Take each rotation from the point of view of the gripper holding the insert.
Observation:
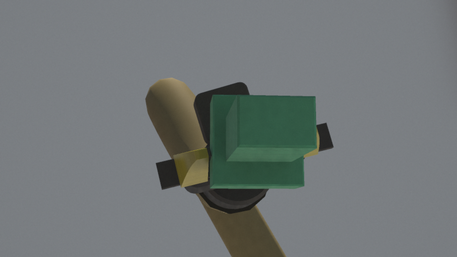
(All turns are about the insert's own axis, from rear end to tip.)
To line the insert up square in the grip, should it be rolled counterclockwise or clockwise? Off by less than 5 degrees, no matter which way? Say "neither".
Clockwise
